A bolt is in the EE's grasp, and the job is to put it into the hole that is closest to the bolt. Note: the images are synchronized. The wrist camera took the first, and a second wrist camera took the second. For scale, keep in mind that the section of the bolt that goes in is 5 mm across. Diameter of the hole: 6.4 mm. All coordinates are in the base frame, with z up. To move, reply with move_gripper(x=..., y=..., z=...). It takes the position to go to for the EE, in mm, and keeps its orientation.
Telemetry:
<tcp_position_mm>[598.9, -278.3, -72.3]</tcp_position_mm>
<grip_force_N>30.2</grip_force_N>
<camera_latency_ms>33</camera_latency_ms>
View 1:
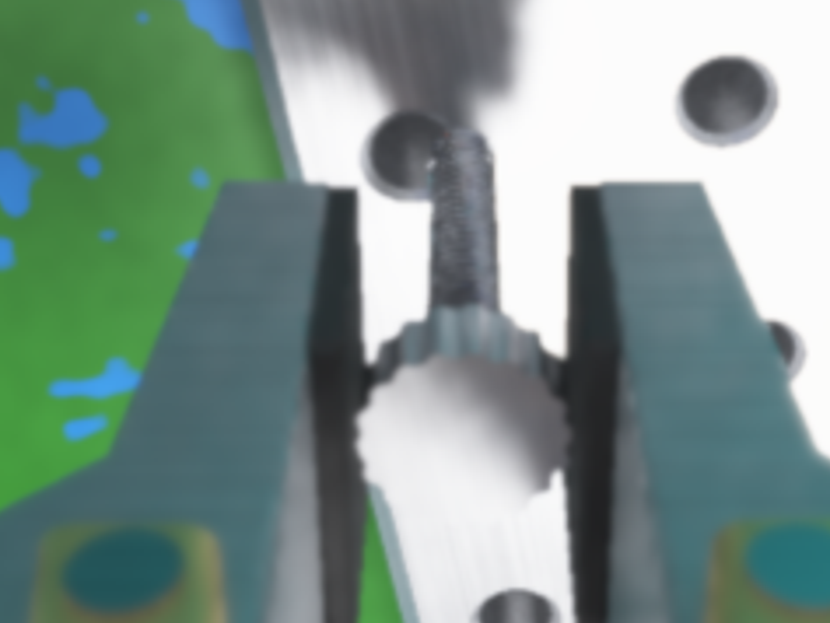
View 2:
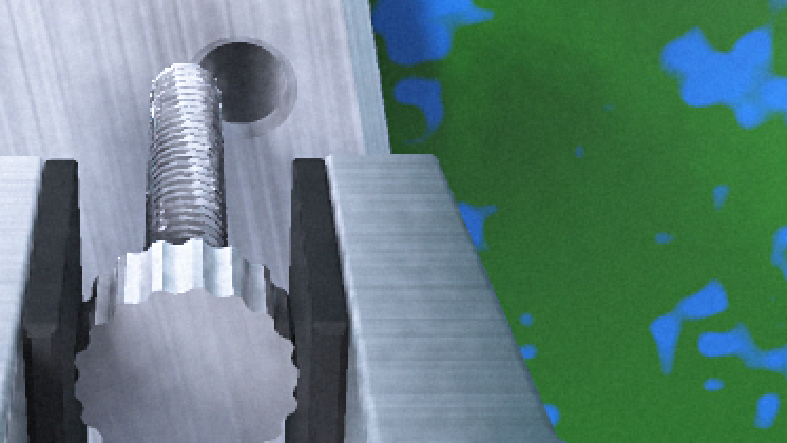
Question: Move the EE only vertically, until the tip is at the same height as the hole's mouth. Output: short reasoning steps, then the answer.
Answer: Now at [598.9, -278.3, -72.3]
Move by [0.0, 0.0, -0.2]
x: 598.9 + 0.0 = 598.9
y: -278.3 + 0.0 = -278.3
z: -72.3 - 0.2 = -72.5
So: move_gripper(x=598.9, y=-278.3, z=-72.5)
